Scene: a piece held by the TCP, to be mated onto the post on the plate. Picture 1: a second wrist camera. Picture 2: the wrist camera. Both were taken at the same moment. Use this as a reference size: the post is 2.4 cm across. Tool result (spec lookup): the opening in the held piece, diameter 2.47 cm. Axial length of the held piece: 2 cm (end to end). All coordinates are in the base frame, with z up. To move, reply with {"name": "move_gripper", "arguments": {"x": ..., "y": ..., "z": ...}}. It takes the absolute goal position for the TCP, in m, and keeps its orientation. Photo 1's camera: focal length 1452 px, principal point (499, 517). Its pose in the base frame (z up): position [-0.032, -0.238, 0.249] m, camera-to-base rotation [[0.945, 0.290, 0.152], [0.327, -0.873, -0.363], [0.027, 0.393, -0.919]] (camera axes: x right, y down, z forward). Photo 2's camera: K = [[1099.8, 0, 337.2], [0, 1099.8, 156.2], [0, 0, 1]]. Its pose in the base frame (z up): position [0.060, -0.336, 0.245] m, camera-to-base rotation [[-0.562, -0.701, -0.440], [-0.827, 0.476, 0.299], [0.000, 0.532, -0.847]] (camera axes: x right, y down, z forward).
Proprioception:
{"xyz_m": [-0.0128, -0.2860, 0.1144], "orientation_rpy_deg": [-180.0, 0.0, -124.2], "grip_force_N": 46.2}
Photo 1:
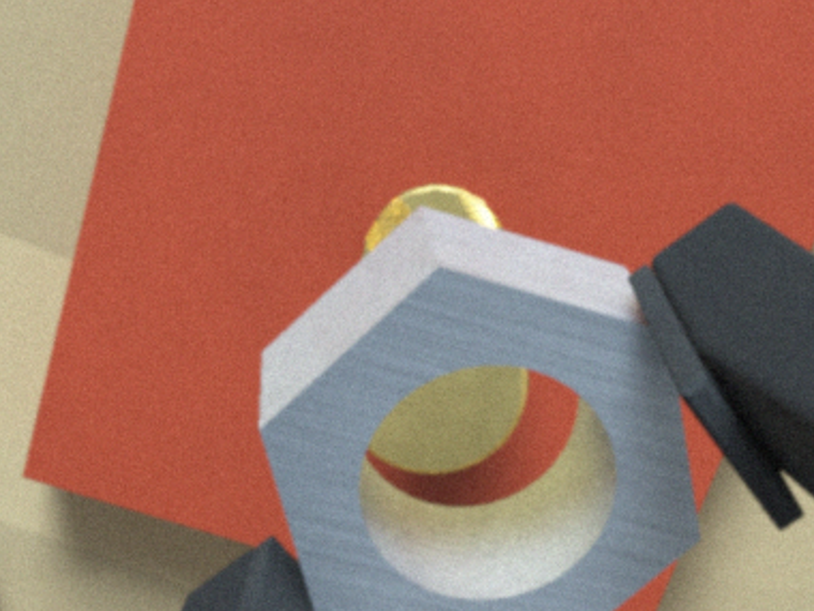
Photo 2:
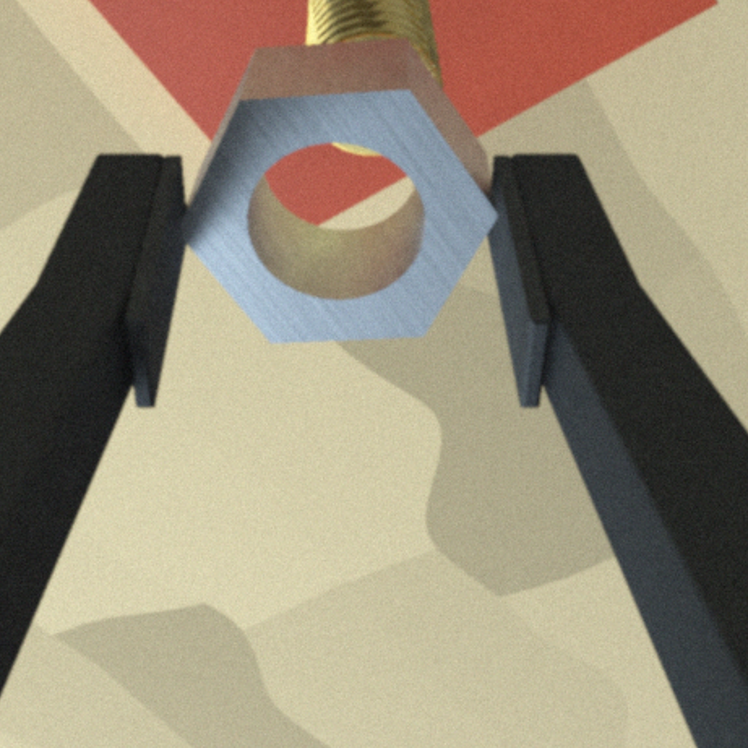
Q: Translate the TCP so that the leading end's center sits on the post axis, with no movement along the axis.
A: {"name": "move_gripper", "arguments": {"x": -0.0154, "y": -0.2909, "z": 0.1144}}
